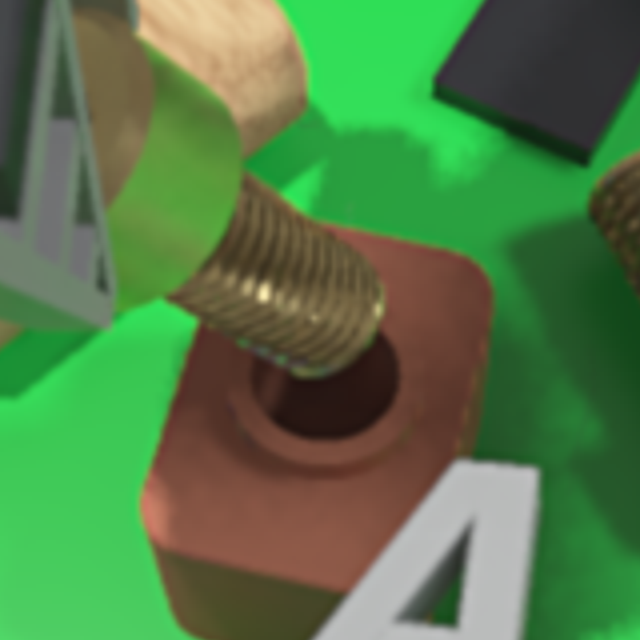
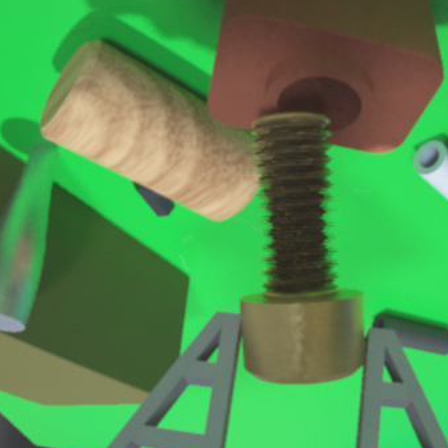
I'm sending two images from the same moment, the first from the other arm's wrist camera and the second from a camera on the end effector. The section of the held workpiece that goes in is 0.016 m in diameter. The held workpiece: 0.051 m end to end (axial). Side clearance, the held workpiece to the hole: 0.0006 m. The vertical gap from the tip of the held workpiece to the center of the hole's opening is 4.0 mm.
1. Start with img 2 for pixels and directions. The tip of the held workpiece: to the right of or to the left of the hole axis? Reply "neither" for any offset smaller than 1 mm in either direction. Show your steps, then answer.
Leading end at [290, 119], hole at [319, 106]
Gap along the axis ≈ 4.0 mm
Pushed straight in, it lands at [291, 105]
Its miss has a component of 28.6 px to the left
Scale that way ≈ 4.94 px/mm
Offset = 28.6 / 4.94 = 5.8 mm
=> Left

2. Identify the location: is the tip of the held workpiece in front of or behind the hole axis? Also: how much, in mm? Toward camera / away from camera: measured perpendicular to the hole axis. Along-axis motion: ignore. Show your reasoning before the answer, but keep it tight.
Img 2: leading end at [290, 119], hole at [319, 106]
Img 1: leading end at [325, 312], hole at [325, 374]
Let g be the gap along the axis, d the offset away from img 2's camera, and s the offset to the right in img 2
s ≈ -5.8 mm
In img 2 it looks 2.8 mm out along the axis: 0.74 g + 0.68 d + 0.02 s = 2.8
In img 1 it looks 0.4 mm across the axis (right is positive): -1.0 d - 0.07 s = 0.4
Solving: g = 3.9 mm, d = 0.0 mm
=> 0.0 mm

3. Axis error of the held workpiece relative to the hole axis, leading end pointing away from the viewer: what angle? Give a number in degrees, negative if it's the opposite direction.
-30

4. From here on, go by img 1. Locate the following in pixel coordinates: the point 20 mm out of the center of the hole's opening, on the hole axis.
[320, 286]

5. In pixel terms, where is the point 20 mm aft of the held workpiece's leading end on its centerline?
[224, 248]

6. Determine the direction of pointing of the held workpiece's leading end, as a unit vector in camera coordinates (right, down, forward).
[0.47, 0.27, 0.84]

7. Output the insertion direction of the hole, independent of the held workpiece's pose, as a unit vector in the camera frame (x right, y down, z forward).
[-0.03, 0.42, 0.91]

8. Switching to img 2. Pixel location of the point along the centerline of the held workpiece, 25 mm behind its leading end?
[298, 244]

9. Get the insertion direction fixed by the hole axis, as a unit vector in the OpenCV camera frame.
[0.08, -0.93, 0.37]

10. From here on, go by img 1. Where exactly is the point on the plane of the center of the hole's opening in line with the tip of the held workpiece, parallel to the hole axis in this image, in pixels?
[326, 329]

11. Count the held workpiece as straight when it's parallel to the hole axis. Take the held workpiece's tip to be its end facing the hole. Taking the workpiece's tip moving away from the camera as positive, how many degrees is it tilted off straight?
5°

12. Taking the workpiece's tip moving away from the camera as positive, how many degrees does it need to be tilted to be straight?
-5°
